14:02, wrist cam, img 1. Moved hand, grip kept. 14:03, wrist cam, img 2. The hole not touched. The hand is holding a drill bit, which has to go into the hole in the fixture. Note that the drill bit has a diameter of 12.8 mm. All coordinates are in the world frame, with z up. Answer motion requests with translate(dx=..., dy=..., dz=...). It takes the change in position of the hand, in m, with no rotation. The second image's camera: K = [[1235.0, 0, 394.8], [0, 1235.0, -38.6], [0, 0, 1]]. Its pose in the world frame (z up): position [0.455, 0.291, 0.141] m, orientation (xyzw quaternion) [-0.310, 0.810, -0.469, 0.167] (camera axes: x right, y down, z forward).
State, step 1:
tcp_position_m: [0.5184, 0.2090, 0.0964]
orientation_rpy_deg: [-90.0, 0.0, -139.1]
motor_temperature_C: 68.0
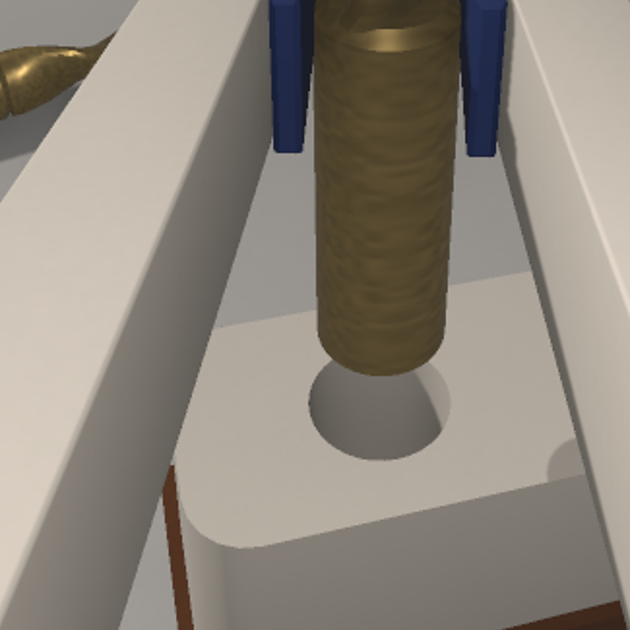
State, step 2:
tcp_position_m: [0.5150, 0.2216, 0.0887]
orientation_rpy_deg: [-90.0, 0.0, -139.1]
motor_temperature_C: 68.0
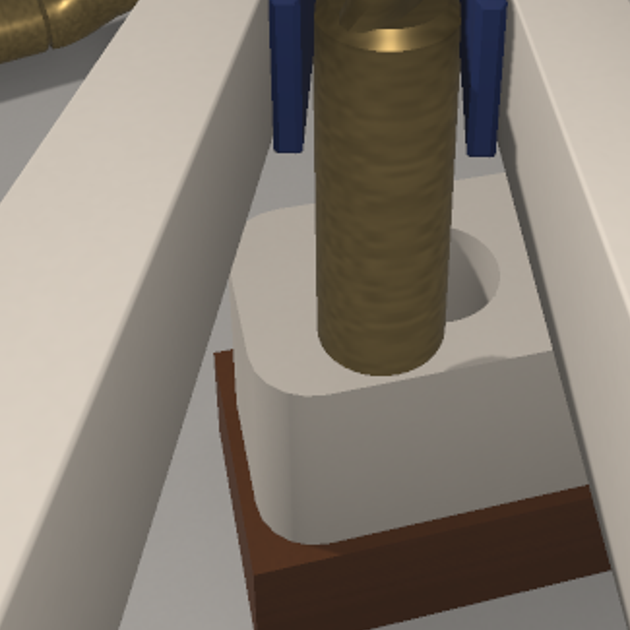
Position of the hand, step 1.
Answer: [0.5184, 0.2090, 0.0964]
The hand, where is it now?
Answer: [0.5150, 0.2216, 0.0887]
